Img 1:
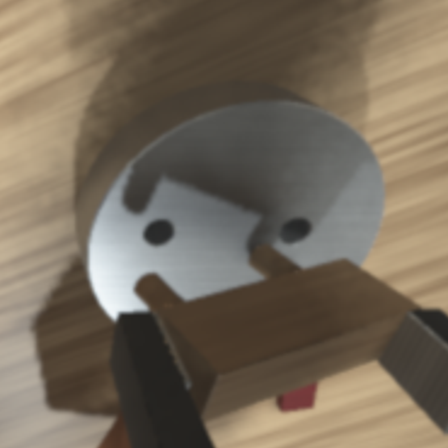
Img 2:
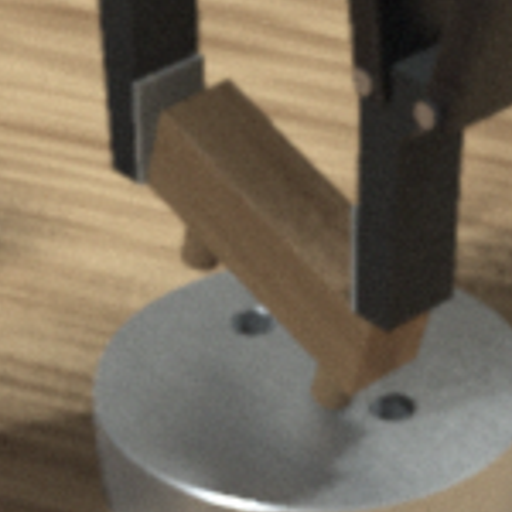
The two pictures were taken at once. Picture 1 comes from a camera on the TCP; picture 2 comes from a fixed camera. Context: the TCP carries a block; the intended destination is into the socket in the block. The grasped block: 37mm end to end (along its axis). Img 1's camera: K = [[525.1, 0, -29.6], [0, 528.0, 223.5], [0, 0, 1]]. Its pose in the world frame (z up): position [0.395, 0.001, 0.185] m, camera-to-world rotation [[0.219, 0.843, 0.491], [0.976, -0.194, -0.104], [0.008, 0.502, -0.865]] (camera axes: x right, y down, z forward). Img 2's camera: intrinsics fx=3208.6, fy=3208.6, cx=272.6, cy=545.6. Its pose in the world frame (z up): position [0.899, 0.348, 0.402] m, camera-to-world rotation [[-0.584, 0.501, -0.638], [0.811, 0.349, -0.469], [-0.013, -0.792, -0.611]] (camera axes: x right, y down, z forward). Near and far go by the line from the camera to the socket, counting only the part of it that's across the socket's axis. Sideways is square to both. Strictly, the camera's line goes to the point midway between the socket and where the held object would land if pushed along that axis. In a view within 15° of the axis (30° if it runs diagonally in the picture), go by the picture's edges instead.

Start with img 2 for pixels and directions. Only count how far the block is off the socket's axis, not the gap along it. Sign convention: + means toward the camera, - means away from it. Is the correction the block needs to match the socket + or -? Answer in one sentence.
The correction is +.
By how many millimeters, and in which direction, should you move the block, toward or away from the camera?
1.7 mm toward the camera
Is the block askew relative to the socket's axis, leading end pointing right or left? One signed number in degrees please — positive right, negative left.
-10
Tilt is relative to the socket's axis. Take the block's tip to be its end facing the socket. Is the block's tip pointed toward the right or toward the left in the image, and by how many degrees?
Toward the left, 10°
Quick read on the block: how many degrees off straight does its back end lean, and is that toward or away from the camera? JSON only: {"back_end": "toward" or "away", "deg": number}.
{"back_end": "toward", "deg": 17}
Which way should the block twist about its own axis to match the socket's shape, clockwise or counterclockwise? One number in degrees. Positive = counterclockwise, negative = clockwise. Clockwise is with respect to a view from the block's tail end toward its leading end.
1
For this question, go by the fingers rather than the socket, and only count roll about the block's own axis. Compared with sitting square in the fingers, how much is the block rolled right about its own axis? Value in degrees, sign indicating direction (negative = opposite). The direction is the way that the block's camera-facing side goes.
-1
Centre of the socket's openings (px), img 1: (227,232)
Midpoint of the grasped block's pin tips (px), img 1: (203,268)
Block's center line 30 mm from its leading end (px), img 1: (291,343)
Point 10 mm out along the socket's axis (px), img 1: (243,251)
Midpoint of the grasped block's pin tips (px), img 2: (265,325)
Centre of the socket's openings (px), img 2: (321,363)
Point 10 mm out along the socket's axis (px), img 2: (321,320)
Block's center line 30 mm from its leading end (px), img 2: (292,222)
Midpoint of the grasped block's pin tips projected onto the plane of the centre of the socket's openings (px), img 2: (265,359)
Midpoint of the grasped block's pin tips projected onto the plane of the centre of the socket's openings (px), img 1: (193,252)
